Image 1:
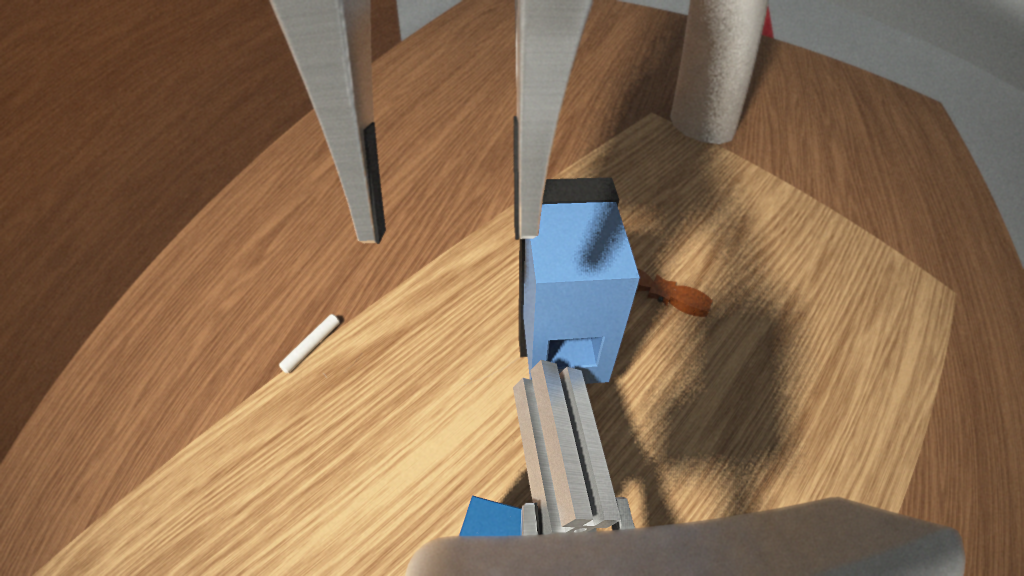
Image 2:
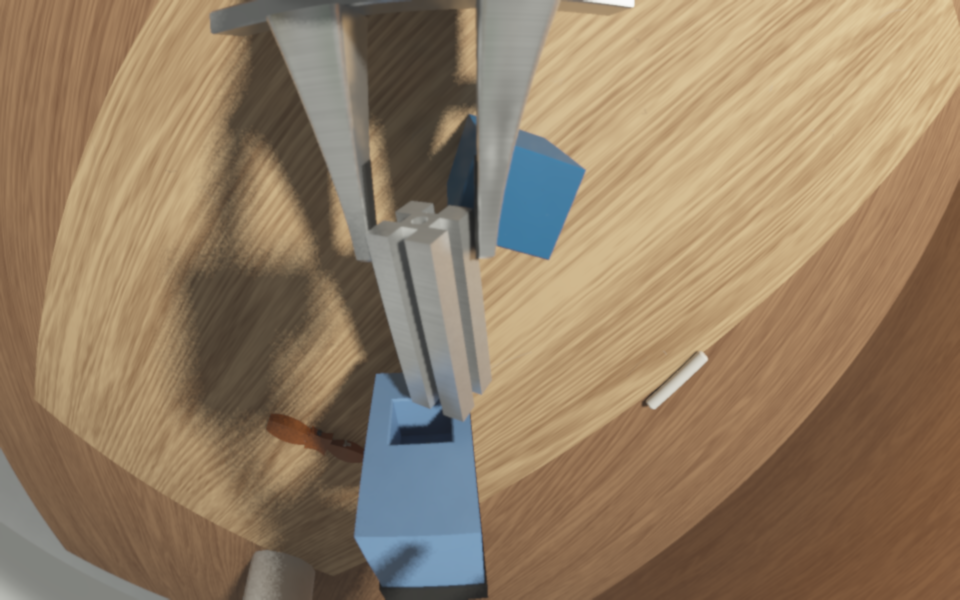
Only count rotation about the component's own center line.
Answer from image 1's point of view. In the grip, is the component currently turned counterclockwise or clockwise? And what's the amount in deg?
clockwise, 30°

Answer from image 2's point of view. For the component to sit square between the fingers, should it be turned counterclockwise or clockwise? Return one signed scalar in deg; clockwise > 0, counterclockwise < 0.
-30
